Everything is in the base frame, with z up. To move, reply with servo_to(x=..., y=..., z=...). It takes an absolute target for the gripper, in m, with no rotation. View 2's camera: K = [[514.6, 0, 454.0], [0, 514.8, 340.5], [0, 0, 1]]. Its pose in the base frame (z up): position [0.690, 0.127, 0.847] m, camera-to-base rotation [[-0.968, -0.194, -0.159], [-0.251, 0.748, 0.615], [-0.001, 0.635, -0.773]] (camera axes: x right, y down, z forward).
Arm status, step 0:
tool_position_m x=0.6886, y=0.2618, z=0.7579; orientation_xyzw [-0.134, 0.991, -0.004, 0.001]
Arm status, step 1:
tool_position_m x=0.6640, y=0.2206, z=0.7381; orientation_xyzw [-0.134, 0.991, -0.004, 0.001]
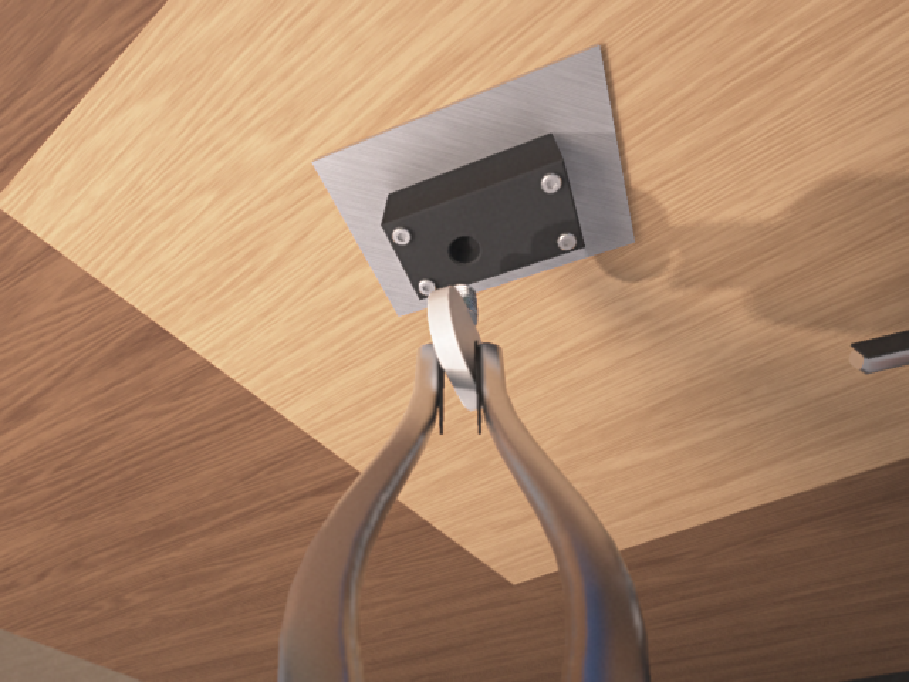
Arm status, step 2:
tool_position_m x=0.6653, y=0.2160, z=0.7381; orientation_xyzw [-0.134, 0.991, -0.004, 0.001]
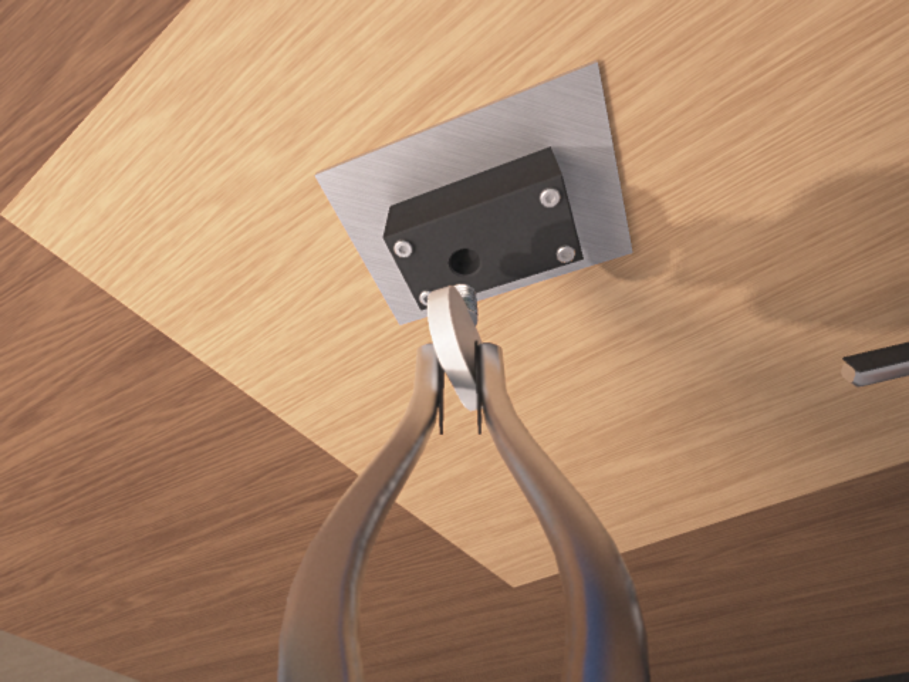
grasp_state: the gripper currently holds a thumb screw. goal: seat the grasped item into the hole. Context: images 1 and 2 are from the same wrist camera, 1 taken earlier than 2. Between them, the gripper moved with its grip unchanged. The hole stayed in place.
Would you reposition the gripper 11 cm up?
servo_to(x=0.6653, y=0.2160, z=0.8481)
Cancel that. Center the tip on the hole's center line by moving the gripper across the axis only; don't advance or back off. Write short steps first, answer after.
Now at x=0.6653, y=0.2160, z=0.7381
Move by x=-0.0017, y=0.0002, z=0.0000
x: 0.6653 - 0.0017 = 0.6636
y: 0.2160 + 0.0002 = 0.2162
z: 0.7381 + 0.0000 = 0.7381
=> servo_to(x=0.6636, y=0.2162, z=0.7381)
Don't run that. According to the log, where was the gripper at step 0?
x=0.6886, y=0.2618, z=0.7579
